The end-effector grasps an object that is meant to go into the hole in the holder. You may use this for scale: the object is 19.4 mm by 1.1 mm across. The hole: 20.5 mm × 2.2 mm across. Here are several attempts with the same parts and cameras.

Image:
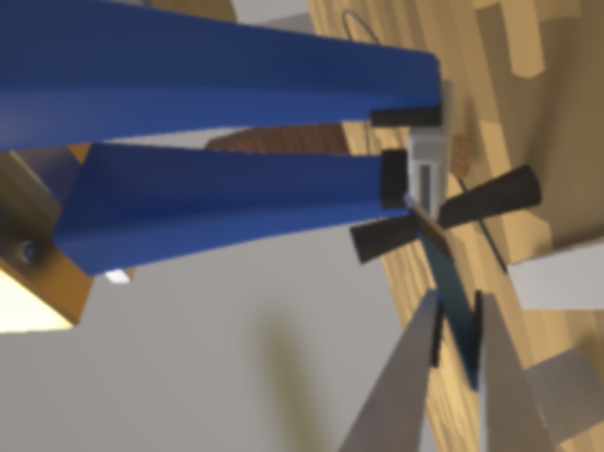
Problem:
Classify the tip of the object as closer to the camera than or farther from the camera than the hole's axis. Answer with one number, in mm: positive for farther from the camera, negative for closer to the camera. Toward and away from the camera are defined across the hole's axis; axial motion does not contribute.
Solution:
4
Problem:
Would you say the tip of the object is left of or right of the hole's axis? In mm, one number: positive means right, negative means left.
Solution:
0
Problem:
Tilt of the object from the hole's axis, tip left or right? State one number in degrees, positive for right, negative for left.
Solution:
-23
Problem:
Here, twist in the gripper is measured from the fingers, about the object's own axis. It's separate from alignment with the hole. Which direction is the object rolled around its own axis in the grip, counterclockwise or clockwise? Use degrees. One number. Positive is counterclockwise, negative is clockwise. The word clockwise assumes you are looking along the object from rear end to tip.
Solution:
25
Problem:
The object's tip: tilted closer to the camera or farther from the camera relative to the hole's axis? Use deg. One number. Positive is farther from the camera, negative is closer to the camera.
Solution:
5
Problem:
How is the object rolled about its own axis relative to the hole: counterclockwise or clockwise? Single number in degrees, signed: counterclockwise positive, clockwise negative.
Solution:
25

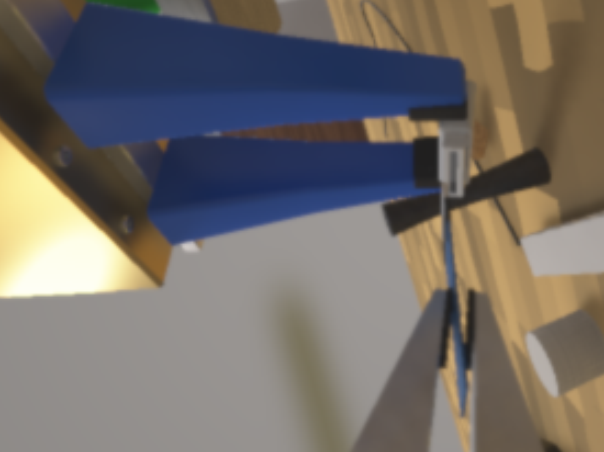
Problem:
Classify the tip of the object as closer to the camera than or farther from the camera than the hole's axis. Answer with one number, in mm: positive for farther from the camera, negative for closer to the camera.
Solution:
-17
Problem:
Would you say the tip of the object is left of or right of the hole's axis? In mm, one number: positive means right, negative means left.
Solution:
-1
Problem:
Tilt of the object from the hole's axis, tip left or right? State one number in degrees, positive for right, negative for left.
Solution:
-10
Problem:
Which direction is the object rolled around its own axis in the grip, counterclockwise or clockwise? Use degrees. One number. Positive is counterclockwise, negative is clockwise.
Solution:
0
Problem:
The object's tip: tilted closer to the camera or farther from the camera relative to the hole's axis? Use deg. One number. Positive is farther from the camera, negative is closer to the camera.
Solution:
4
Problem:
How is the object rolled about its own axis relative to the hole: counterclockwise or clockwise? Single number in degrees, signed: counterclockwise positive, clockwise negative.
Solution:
-1

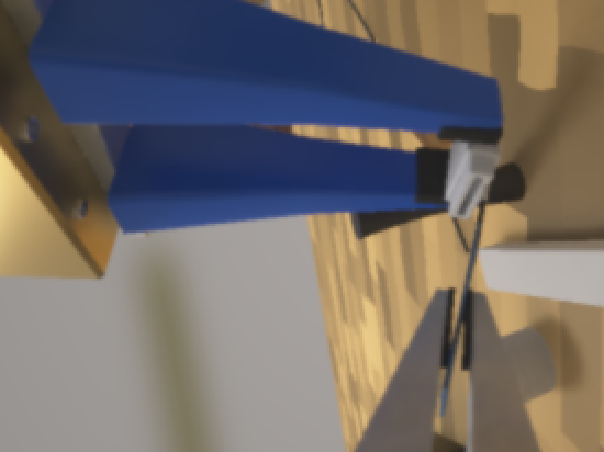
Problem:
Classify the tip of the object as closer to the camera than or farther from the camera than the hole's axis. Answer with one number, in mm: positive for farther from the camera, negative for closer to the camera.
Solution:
-13
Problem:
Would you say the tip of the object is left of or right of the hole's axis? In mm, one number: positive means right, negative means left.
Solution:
4
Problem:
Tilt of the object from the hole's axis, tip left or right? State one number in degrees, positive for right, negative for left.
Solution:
6
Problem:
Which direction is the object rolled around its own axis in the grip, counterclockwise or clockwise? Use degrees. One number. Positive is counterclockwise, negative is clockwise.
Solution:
0
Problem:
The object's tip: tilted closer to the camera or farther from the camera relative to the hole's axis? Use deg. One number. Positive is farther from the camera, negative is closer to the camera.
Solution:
3
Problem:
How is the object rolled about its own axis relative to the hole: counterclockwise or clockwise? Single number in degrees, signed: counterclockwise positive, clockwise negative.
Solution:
12

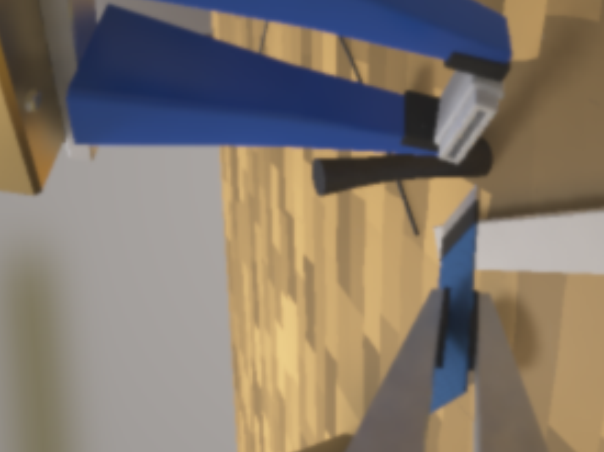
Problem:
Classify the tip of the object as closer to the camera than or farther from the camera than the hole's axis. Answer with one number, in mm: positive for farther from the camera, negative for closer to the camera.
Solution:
0
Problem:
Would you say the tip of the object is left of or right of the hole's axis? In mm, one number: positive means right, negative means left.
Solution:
0
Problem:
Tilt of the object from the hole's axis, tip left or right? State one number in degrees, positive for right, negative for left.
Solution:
0
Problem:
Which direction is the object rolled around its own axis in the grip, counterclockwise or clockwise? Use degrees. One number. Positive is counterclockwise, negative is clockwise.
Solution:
-21
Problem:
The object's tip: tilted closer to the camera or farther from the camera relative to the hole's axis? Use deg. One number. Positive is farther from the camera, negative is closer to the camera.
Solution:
0
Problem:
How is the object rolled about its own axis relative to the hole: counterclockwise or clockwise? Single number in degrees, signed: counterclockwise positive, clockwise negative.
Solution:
0
